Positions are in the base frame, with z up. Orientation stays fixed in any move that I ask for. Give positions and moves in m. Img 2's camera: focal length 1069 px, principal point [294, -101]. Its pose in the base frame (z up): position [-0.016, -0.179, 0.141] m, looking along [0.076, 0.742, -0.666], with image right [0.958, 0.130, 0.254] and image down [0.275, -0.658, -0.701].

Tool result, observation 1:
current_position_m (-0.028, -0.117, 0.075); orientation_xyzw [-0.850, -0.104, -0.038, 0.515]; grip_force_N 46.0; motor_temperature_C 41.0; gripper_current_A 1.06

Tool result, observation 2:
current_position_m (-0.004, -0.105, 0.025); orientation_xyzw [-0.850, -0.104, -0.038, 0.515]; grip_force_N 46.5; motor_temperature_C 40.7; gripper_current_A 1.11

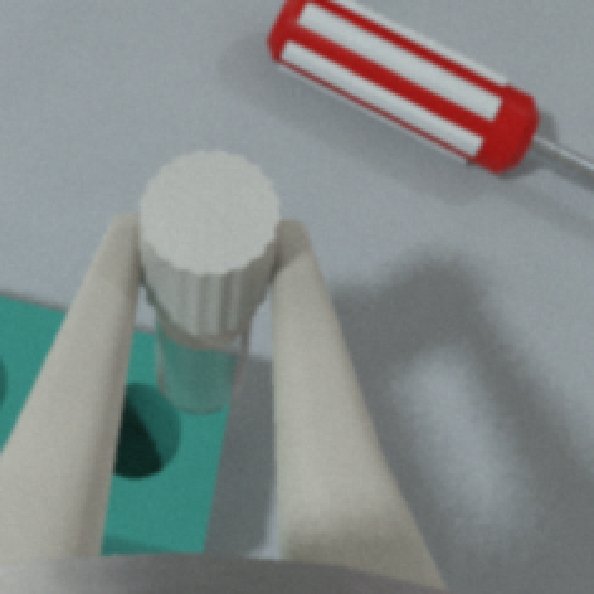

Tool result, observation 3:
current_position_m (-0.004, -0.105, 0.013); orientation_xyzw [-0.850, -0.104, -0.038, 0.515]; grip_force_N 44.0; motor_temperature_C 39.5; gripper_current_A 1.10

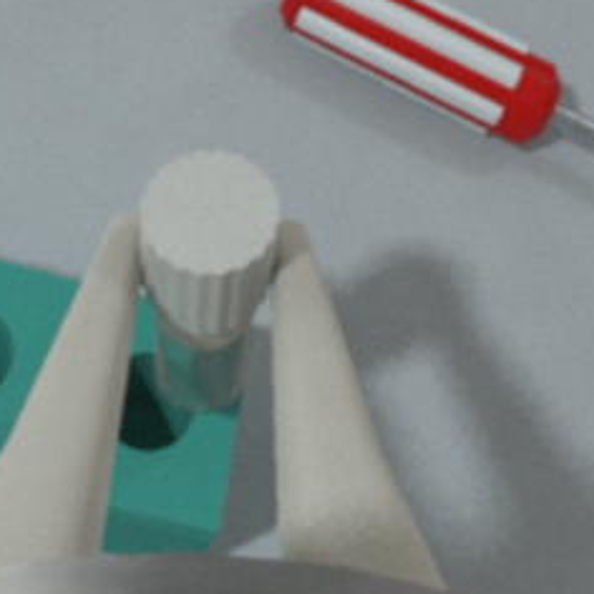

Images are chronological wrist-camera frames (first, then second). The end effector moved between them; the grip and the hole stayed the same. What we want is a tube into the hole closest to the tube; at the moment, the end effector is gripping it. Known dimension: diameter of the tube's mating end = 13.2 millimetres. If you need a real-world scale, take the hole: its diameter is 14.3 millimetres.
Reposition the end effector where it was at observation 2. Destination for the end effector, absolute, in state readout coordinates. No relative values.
(-0.004, -0.105, 0.025)
